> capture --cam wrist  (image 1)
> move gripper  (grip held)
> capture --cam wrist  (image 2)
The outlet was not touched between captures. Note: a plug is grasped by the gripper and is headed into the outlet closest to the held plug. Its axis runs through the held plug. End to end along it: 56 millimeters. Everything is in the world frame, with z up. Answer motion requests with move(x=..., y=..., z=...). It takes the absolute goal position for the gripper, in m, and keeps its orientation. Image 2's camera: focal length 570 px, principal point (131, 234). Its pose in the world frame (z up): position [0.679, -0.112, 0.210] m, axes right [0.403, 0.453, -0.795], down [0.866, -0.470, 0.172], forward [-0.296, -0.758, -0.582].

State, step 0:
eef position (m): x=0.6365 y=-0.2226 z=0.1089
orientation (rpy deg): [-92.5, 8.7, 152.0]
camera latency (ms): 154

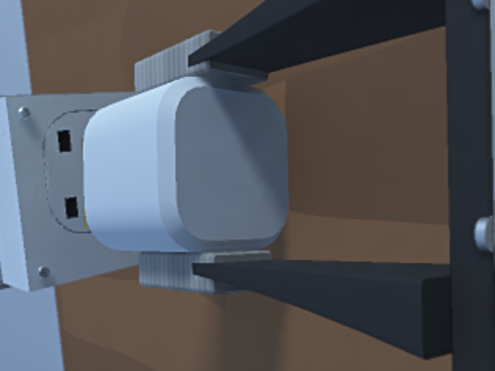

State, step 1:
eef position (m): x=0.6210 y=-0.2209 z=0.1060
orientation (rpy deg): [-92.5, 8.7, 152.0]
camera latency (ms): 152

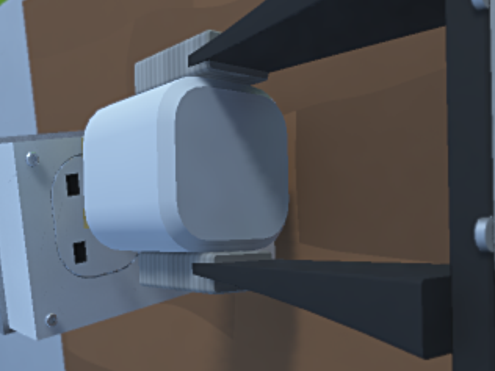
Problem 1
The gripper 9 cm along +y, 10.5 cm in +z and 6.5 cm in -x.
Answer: move(x=0.5560, y=-0.1309, z=0.2110)
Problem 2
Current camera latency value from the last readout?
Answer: 152 ms
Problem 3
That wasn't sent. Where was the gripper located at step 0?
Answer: x=0.6365 y=-0.2226 z=0.1089
